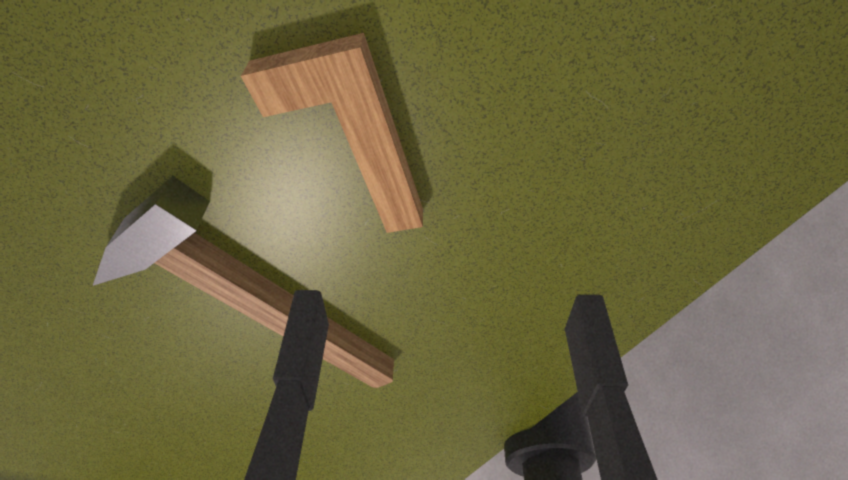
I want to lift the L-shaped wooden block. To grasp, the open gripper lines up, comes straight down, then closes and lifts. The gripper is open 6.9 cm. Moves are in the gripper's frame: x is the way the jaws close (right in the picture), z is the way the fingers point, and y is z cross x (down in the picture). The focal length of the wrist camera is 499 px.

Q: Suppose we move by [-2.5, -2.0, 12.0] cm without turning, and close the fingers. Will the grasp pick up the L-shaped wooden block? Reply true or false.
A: false

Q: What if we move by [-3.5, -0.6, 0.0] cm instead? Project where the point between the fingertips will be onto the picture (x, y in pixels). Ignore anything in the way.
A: [319, 294]

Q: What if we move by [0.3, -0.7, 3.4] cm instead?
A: [454, 211]

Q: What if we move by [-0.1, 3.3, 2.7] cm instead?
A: [441, 302]

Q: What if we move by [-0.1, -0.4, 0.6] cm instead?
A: [443, 284]

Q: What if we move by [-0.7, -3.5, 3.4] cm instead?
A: [426, 135]

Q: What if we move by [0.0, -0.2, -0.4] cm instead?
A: [447, 318]

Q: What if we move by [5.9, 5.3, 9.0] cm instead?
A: [564, 224]

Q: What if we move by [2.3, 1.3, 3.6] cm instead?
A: [509, 251]
